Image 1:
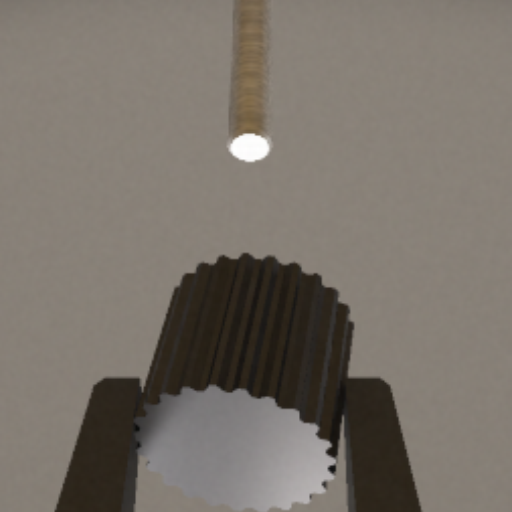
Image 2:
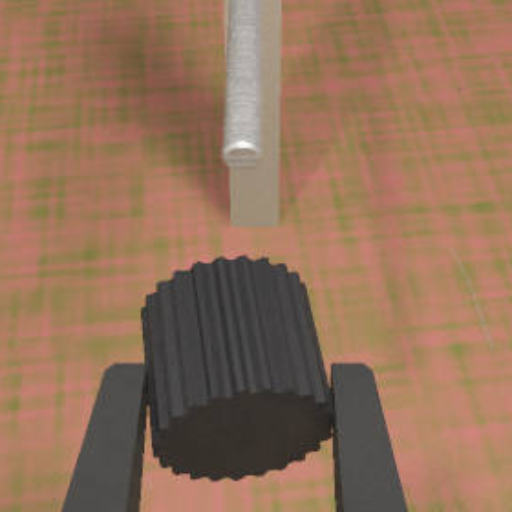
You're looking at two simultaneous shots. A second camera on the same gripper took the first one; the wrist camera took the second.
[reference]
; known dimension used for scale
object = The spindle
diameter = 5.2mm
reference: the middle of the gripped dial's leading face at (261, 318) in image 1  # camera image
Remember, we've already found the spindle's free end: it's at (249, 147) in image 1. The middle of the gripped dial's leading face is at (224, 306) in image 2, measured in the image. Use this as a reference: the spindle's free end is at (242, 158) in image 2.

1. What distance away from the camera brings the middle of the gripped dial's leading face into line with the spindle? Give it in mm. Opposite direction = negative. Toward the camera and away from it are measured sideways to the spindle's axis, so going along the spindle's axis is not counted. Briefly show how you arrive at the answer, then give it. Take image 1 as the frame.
Image 1: leading end at (261, 318), spindle at (249, 147)
Image 2: leading end at (224, 306), spindle at (242, 158)
Let g be the gap along the axis, d the offset away from image 1's camera, and s the offset to the right in image 1
s ≈ 1.5 mm
In image 1 it looks 17.0 mm out along the axis: 0.7 g + 0.72 d - 0.01 s = 17.0
In image 2 it looks 16.2 mm out along the axis: 0.7 g - 0.71 d + 0.01 s = 16.2
Solving: g = 23.7 mm, d = 0.6 mm
Final answer: -0.6
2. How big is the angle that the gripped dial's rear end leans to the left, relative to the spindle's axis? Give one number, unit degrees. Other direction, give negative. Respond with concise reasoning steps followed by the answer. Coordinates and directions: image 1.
Leading end at (261, 318)
10 mm back along its center line: (243, 402)
If it were straight, that would be at (261, 407)
The difference has a component of 17.6 px to the left
At about 10.83 px/mm, that's 17.6 / 10.83 = 1.6 mm
Its rear end leans asin(1.6 / 10) = 9° that way, so its leading end points to the right
Final answer: 9
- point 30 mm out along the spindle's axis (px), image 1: (245, 369)
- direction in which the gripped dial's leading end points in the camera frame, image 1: [0.16, -0.59, 0.79]
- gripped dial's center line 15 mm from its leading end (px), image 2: (244, 434)
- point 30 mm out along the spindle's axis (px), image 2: (237, 359)
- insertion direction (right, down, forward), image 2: [0.00, -0.65, 0.76]
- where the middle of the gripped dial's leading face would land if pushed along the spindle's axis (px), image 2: (230, 155)
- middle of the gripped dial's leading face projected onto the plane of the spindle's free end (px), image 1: (262, 151)
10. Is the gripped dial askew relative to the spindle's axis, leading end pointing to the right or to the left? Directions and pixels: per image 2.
left
